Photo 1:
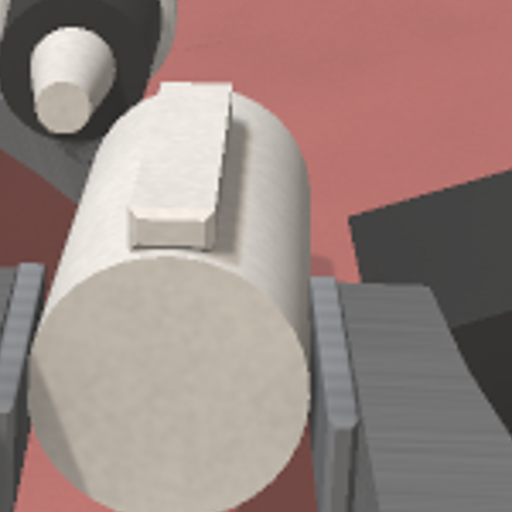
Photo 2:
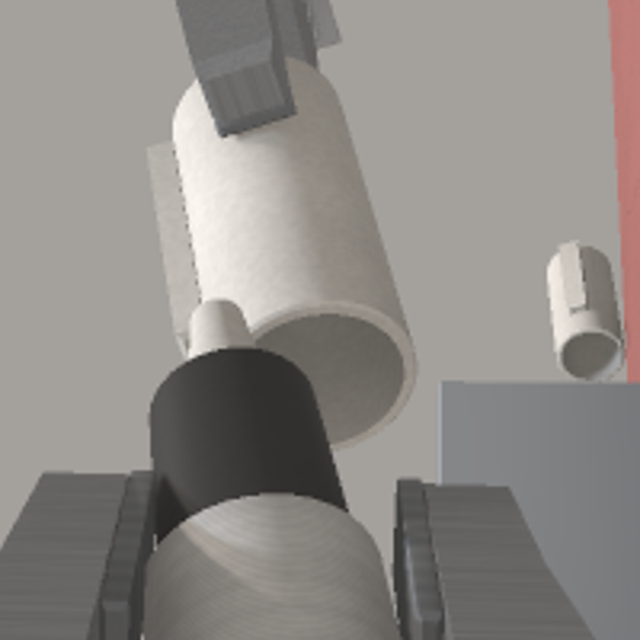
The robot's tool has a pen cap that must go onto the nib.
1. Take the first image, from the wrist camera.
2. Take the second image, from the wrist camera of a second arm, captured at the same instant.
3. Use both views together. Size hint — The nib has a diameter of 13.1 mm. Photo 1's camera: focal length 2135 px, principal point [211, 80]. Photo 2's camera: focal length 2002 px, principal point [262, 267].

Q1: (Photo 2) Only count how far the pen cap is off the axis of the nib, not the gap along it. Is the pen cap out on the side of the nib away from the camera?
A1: Yes
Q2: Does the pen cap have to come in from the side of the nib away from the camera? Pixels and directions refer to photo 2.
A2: Yes
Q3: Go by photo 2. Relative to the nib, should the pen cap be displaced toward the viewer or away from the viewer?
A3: Toward the viewer
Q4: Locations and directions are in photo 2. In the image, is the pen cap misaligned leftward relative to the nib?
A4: No
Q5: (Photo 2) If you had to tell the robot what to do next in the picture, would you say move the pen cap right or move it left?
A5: I'd say move it left.
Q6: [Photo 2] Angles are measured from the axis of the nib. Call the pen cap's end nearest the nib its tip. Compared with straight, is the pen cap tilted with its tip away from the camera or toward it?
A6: It's tilted with its tip away from the camera.
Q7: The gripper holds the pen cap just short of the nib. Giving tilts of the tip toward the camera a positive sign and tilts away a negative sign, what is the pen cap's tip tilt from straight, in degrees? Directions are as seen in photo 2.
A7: -3°
